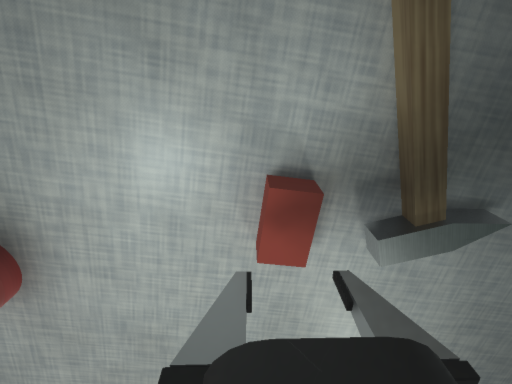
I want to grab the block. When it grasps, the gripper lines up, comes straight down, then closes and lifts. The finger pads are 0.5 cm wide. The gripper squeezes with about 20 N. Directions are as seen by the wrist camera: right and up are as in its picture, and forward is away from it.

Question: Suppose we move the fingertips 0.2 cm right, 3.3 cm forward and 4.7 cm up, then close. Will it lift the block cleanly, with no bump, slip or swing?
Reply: No.

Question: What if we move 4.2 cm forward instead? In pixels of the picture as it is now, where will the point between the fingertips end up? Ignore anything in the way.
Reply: [283, 253]

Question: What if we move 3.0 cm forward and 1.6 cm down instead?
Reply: [285, 285]

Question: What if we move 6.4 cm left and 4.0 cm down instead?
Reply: [159, 356]

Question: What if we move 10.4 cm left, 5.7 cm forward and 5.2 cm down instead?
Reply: [131, 324]

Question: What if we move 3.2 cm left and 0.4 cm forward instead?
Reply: [225, 271]

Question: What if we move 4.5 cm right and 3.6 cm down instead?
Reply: [386, 348]

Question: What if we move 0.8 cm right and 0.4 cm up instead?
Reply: [308, 265]
